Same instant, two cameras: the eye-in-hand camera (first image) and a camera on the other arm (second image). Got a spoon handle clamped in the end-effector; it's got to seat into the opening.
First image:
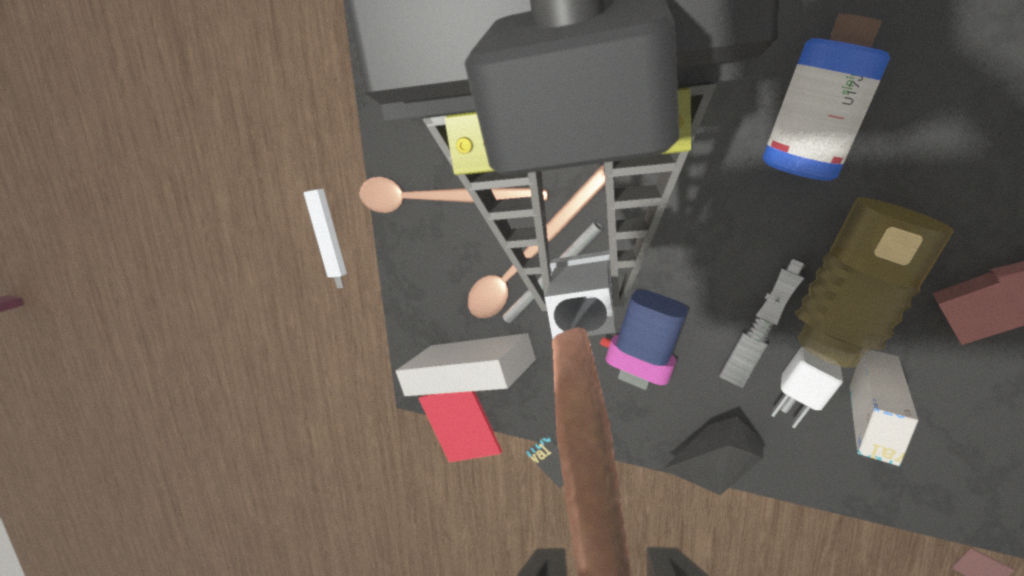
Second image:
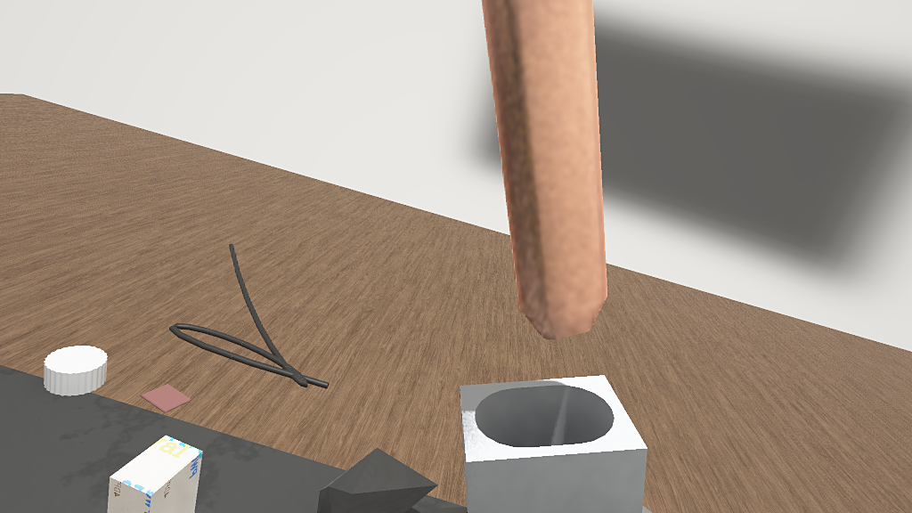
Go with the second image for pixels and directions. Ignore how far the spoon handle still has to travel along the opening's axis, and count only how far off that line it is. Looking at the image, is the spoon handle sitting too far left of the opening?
No
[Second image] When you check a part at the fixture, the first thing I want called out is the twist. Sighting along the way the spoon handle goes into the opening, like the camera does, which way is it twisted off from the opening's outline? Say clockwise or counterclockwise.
counterclockwise
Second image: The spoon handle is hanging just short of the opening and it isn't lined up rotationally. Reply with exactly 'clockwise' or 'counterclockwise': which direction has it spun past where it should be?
counterclockwise
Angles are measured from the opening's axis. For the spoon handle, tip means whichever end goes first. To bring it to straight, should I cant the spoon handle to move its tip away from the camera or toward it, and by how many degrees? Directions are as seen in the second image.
Tip toward the camera, 4°
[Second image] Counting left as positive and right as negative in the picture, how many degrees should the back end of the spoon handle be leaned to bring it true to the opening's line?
-5°
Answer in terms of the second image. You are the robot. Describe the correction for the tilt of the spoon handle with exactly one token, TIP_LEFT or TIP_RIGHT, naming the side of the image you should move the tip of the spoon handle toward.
TIP_LEFT
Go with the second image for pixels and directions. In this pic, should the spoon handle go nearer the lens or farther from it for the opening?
Nearer
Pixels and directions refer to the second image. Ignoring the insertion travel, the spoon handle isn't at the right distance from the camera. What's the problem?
It's too far from the camera.
